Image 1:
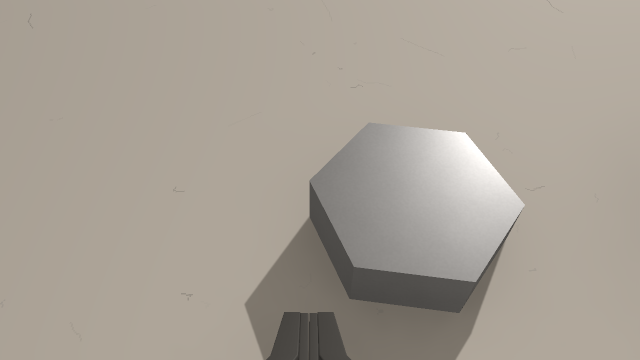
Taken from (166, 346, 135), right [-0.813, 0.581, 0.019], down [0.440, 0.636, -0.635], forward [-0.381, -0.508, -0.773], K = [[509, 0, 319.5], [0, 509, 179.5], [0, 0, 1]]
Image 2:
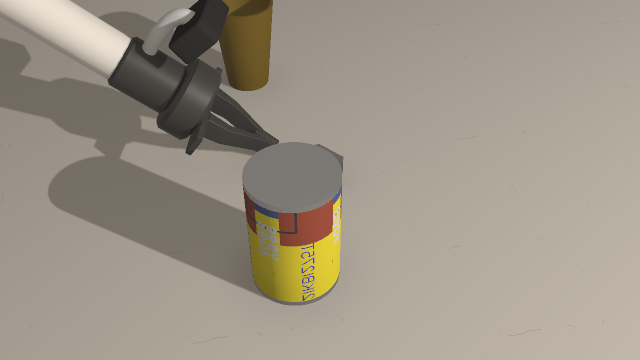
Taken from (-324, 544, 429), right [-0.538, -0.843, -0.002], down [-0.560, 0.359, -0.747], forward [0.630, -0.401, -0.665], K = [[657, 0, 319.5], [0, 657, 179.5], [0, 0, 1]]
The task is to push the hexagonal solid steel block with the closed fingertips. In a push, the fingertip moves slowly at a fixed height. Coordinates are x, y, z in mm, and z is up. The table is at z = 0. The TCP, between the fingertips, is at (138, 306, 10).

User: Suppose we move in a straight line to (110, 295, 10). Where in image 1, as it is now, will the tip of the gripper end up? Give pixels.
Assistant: (369, 257)

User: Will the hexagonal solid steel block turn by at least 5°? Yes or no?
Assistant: No
